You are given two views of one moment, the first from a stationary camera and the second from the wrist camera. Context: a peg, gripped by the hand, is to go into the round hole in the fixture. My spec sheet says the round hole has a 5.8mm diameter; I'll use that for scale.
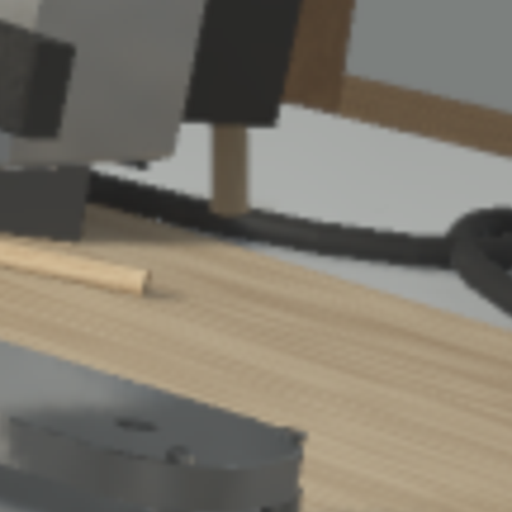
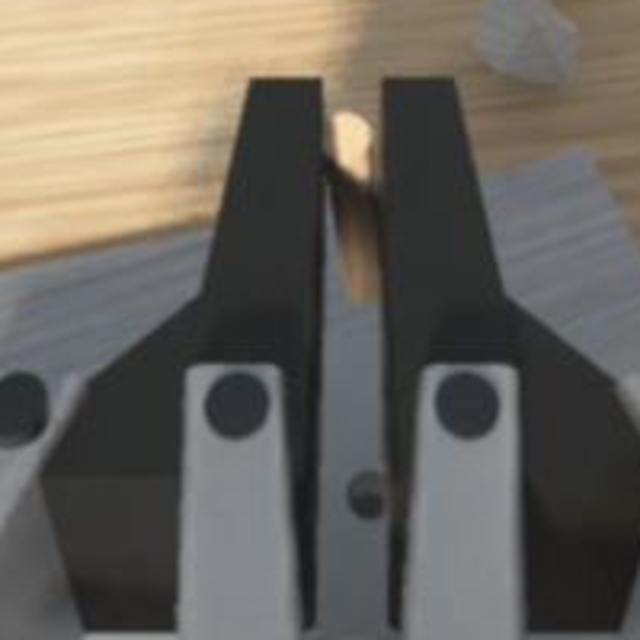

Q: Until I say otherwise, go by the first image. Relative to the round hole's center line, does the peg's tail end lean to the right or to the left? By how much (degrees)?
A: Left, 10°

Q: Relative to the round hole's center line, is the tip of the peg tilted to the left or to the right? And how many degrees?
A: Right, 10°

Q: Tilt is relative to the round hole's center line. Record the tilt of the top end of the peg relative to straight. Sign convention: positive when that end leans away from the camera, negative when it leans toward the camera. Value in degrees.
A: -5°

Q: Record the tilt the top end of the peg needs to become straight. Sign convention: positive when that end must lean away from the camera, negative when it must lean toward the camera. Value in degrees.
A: 5°

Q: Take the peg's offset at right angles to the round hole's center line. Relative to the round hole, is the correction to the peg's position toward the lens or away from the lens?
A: Toward the lens

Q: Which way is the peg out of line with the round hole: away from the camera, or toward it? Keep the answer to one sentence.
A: It is out of line away from the camera.

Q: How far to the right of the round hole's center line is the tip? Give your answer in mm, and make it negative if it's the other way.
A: +8

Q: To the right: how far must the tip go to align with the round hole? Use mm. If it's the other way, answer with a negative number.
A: -8
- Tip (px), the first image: (230, 210)
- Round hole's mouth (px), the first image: (136, 425)
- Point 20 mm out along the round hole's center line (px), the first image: (158, 272)
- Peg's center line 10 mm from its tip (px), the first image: (228, 134)
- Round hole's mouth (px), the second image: (369, 494)
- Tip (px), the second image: (365, 282)
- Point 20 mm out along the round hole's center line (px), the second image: (368, 411)
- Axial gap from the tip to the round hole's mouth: 28 mm
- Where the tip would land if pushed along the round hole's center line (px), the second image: (367, 405)
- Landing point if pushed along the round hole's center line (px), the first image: (199, 421)
